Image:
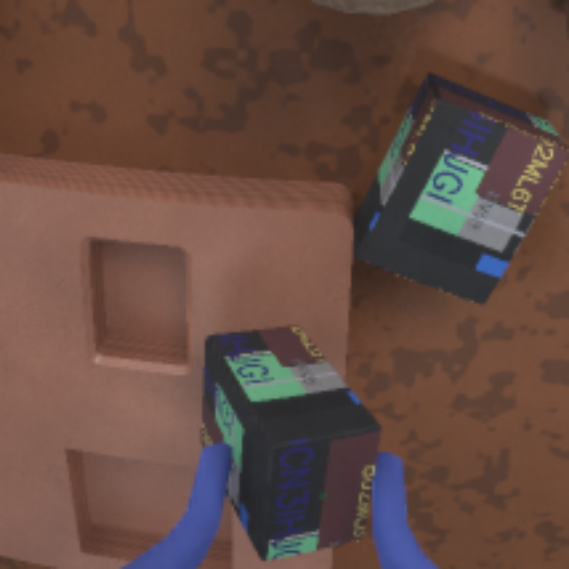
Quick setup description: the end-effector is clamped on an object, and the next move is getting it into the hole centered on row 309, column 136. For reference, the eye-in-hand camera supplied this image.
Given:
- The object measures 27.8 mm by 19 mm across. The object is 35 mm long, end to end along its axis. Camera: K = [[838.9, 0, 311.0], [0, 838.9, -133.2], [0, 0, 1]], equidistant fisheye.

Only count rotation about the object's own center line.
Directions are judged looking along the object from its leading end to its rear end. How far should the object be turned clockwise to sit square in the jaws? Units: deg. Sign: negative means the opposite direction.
3
